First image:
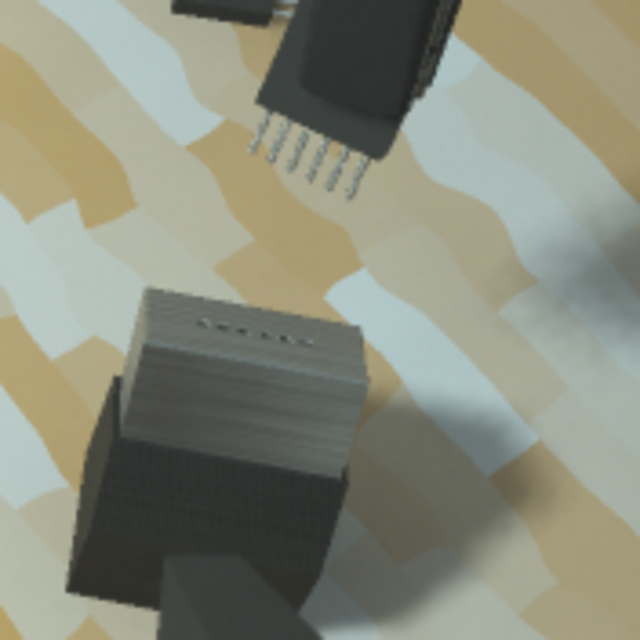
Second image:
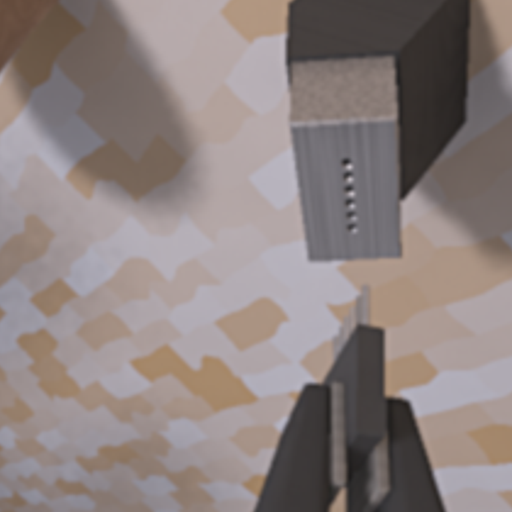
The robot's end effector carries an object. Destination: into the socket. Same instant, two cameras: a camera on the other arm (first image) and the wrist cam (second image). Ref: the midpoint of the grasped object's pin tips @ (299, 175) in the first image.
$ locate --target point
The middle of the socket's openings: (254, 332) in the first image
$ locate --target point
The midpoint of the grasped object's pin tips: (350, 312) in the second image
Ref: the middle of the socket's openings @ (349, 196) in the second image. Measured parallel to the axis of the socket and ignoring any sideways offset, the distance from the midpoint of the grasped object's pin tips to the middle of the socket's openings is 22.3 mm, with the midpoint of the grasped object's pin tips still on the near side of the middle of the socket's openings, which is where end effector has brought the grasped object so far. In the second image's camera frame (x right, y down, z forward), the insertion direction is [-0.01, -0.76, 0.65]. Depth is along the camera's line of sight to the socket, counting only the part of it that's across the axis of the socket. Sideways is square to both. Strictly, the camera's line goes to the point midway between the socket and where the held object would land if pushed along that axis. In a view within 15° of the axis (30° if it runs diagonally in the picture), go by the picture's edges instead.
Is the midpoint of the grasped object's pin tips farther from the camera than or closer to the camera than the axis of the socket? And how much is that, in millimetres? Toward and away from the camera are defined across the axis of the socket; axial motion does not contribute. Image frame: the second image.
0 mm
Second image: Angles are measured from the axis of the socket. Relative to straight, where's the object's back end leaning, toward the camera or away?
It's leaning away from the camera.
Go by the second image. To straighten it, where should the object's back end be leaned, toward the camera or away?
It should be leaned toward the camera.
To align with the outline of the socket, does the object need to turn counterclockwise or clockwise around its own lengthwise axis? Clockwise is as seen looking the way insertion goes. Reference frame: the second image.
counterclockwise
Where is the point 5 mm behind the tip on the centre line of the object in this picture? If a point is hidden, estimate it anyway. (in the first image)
(315, 140)
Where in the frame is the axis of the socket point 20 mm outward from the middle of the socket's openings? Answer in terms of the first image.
(293, 191)
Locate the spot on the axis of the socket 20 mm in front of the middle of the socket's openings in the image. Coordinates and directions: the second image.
(351, 299)
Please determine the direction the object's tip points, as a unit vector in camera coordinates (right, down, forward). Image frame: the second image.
[0.01, -0.84, 0.54]
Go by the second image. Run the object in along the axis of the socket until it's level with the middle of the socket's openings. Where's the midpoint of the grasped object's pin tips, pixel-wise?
(348, 197)
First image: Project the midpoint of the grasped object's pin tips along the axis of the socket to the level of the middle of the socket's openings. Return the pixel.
(255, 333)
